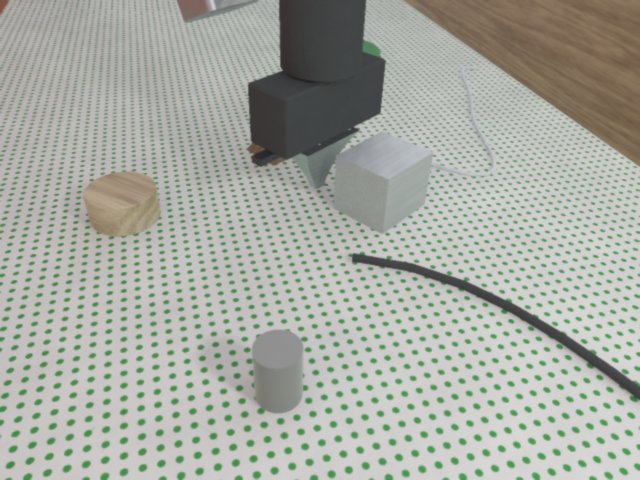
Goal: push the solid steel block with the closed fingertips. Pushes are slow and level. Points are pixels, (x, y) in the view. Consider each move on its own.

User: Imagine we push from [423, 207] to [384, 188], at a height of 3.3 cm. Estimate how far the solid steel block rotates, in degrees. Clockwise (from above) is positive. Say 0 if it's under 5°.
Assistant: 8

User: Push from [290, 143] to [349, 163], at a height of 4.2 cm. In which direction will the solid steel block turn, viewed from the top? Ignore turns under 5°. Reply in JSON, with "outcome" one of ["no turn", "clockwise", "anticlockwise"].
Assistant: {"outcome": "anticlockwise"}

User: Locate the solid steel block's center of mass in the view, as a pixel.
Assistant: [382, 181]

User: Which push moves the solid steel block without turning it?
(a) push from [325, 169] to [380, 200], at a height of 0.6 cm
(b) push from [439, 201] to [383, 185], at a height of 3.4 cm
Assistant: (a)
